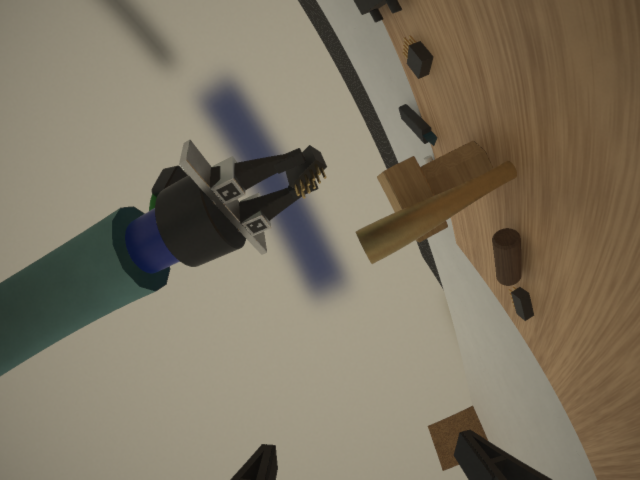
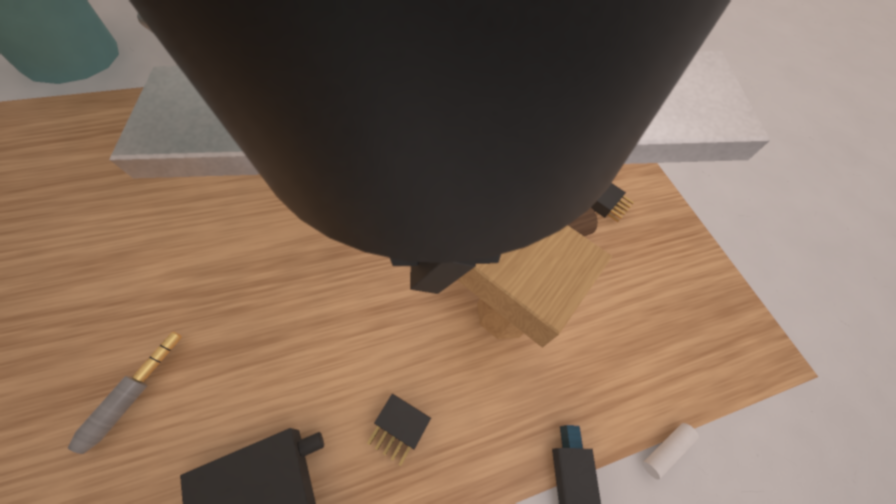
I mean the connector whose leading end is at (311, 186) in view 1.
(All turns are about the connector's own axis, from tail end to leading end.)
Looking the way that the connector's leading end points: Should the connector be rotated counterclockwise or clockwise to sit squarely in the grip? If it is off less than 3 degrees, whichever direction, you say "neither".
counterclockwise
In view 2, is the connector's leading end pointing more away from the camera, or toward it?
away
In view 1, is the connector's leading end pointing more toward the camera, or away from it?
toward
